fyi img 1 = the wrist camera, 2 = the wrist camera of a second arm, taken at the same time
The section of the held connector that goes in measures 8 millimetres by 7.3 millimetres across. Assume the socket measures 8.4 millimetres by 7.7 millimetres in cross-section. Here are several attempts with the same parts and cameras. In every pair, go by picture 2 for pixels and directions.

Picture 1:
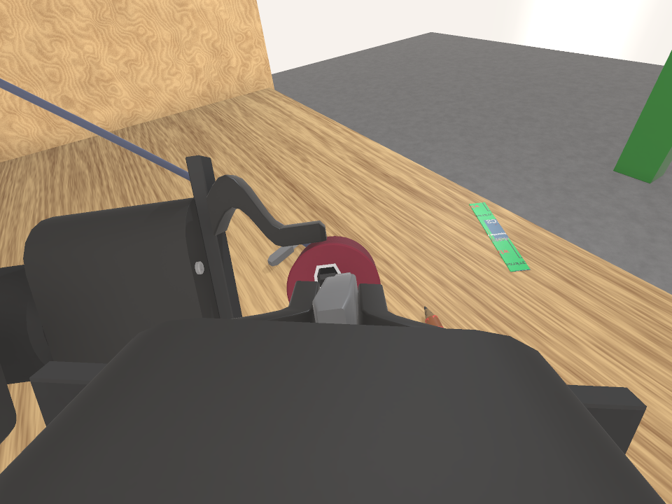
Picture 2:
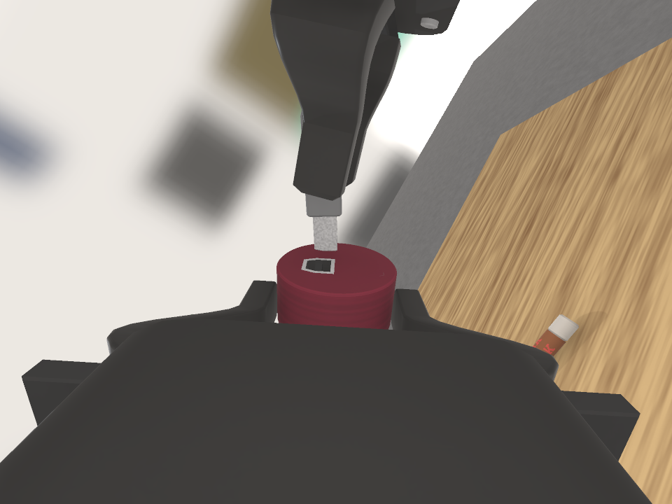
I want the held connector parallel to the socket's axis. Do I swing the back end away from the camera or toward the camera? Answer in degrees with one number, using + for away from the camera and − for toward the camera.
3
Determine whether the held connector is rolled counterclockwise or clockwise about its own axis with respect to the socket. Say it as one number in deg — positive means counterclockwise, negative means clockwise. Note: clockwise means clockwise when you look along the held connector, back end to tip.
1
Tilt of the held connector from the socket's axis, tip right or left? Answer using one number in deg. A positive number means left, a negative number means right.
-4
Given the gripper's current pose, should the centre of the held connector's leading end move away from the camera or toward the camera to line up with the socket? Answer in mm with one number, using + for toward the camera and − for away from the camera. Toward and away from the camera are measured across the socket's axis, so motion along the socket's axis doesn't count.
6.4
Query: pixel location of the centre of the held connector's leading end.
(326, 245)
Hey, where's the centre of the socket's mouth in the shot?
(318, 265)
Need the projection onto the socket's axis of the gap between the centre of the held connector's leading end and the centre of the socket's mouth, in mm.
4.1

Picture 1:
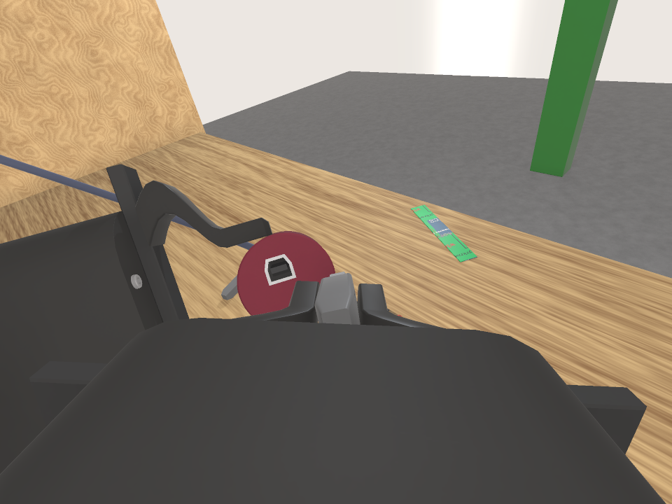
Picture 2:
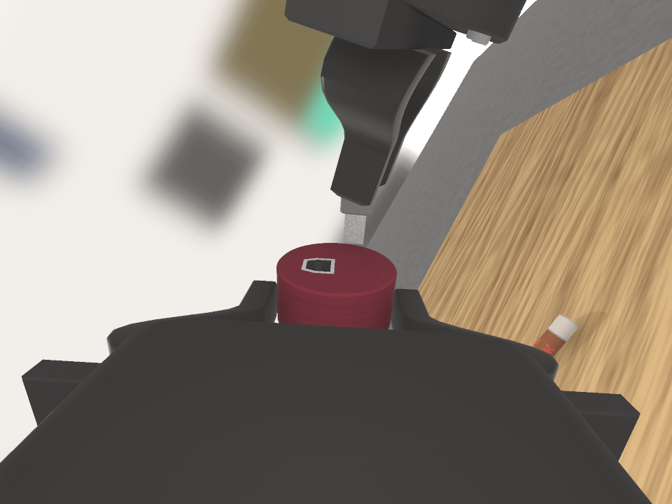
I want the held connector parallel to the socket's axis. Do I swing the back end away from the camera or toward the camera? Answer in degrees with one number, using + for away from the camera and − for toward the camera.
8
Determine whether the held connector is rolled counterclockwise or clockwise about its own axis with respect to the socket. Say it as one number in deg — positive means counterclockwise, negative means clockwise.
-4
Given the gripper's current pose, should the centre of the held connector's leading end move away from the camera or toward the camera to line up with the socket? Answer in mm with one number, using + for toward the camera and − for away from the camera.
20.6
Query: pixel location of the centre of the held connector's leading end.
(353, 238)
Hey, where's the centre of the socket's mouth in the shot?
(318, 265)
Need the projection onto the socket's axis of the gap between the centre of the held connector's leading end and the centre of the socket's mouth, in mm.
1.8

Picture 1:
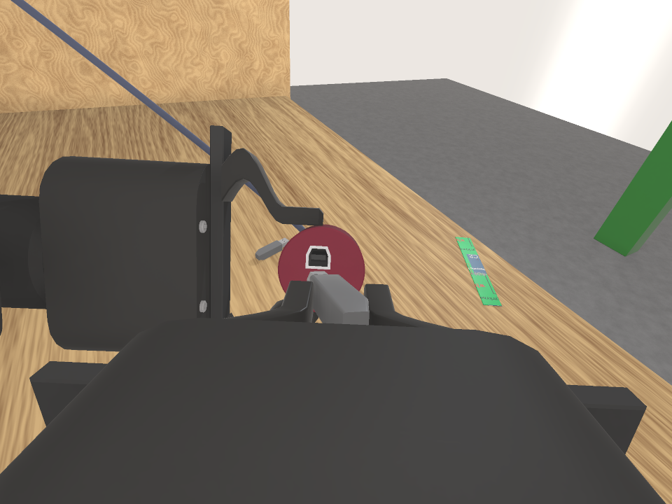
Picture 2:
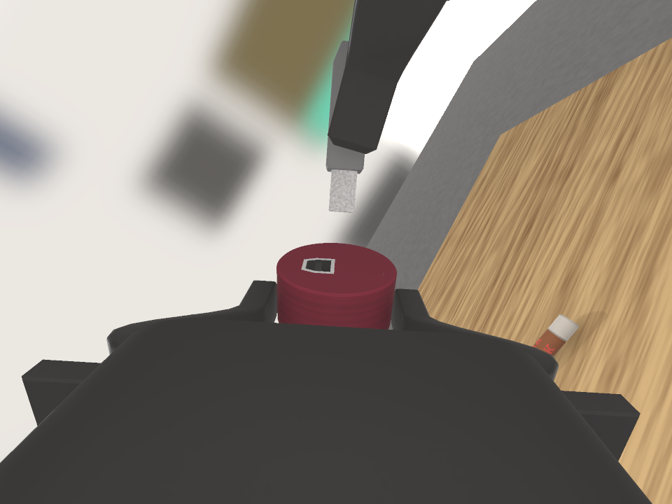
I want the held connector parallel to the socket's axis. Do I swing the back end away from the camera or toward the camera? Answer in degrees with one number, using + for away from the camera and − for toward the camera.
-17
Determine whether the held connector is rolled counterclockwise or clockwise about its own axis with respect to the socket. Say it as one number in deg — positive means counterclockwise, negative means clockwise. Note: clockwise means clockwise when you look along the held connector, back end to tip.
1
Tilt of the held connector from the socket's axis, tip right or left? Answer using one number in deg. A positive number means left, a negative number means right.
1
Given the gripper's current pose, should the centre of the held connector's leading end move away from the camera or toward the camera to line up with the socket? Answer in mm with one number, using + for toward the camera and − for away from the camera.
0.8
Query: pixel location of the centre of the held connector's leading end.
(341, 212)
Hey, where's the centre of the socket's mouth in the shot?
(318, 265)
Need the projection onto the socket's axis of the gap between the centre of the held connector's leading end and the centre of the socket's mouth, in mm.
17.5

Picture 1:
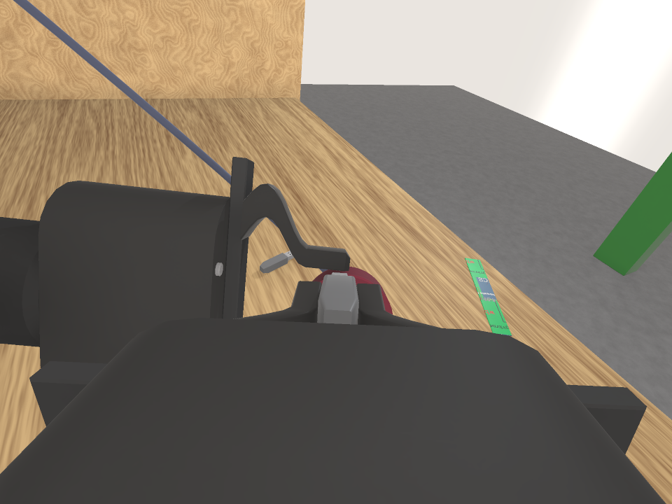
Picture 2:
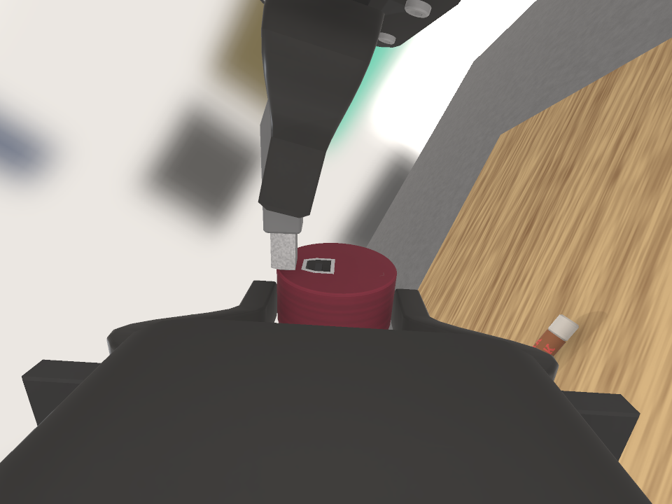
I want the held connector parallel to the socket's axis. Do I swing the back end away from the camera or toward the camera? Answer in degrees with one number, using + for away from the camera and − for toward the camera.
0
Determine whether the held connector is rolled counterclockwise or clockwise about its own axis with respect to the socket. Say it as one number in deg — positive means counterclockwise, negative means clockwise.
3
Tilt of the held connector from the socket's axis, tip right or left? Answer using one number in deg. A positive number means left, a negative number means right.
0
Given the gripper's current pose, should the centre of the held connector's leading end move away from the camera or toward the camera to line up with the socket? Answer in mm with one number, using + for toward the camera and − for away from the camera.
-1.5
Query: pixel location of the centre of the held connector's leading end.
(284, 264)
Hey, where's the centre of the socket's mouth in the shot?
(318, 265)
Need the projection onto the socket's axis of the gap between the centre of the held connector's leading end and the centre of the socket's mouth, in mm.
0.9

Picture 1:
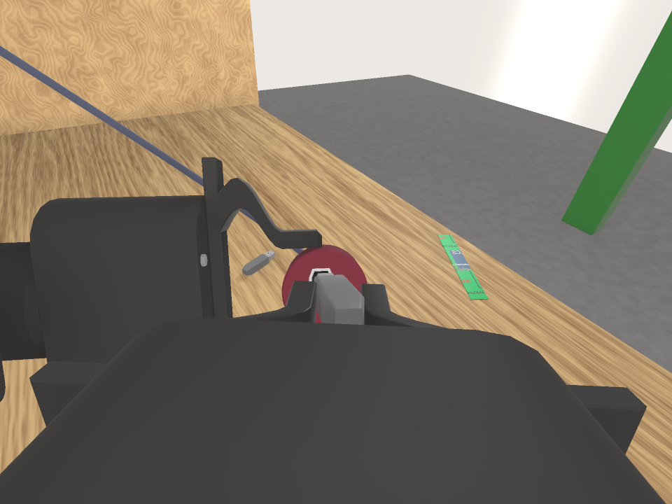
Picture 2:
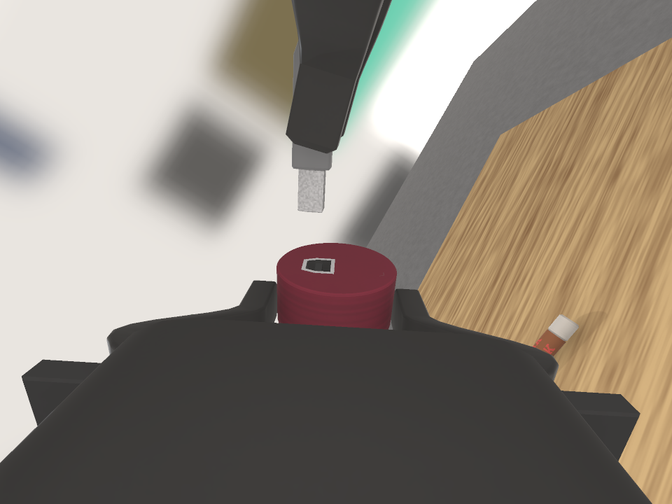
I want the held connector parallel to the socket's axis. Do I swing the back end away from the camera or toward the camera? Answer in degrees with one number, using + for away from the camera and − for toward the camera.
-6
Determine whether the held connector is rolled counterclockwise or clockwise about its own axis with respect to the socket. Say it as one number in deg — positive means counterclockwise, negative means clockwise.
-1
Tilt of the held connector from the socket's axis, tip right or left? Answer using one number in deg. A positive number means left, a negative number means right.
0
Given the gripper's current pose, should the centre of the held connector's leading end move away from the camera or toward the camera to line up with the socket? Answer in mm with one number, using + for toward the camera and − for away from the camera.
1.5
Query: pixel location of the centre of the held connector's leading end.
(311, 209)
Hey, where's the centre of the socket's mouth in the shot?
(318, 265)
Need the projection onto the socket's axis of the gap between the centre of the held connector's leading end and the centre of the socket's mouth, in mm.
17.5
